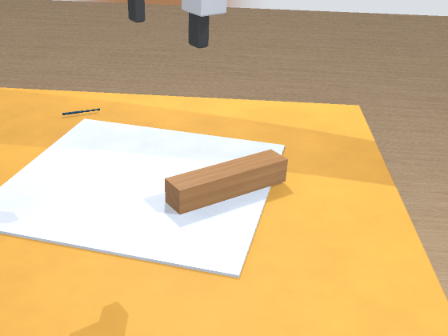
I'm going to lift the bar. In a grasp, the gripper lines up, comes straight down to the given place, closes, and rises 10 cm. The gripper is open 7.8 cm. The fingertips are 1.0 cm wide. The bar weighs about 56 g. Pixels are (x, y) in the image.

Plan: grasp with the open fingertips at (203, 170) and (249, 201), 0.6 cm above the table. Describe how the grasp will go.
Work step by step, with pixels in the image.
Way in: clear.
The fingers overlap it by 2.0 cm from their tips.
Width at the pads: 2.7 cm
Once gripped, the pads press on it head-on.
Weight: about 56 g
Center of mass: (228, 179), 0.2 cm horizontally from the middle of where it's gripped
The pads can hold that.
Answer: It's held firmly, and lifts cleanly.
